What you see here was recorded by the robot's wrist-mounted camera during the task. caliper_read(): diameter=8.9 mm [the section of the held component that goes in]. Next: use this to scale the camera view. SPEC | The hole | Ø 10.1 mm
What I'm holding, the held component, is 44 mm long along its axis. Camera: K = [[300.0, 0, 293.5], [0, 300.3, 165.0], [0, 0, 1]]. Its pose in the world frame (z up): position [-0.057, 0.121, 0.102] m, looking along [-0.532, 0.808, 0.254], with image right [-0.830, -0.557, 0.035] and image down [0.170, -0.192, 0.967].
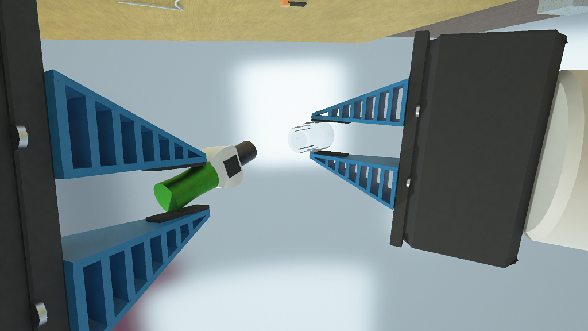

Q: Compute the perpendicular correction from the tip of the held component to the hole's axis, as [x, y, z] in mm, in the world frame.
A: [-1.6, -3.9, -0.5]

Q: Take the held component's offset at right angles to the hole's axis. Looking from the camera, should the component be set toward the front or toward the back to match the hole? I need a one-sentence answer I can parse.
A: It should be set toward the front.

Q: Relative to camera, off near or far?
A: Far

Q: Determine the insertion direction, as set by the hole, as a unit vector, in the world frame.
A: [-0.93, 0.37, 0.04]

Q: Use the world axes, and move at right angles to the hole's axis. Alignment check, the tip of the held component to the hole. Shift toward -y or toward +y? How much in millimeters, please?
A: 4 mm -y

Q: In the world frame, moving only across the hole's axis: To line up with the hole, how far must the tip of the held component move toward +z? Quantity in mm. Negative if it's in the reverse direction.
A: -1

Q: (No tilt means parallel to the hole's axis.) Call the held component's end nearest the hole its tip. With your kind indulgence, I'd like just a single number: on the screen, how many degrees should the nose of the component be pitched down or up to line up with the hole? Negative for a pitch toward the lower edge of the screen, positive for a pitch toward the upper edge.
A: -13°

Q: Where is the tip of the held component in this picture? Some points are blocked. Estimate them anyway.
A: [249, 149]

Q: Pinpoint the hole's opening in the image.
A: [298, 140]

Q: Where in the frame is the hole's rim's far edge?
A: [290, 141]

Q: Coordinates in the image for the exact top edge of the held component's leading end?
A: [245, 140]

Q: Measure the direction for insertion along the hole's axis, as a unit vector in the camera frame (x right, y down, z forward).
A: [0.57, -0.19, 0.80]

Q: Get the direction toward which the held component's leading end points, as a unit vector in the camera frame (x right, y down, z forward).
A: [0.52, -0.41, 0.75]

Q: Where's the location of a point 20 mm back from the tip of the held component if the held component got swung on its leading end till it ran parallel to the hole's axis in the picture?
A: [213, 157]

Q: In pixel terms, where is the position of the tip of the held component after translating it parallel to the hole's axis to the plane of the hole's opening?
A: [291, 140]
